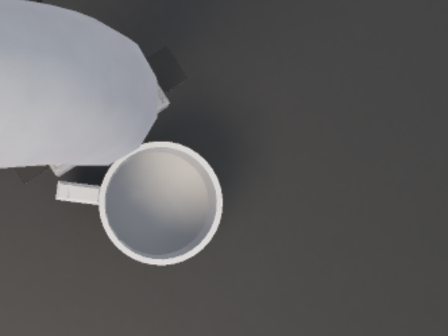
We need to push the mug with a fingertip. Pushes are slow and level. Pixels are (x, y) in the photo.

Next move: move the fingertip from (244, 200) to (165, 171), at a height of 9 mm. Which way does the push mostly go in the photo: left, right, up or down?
left

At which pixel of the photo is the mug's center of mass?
(149, 202)

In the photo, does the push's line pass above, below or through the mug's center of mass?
Above it

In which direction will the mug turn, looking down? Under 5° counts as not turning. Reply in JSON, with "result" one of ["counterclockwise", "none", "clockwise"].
{"result": "counterclockwise"}
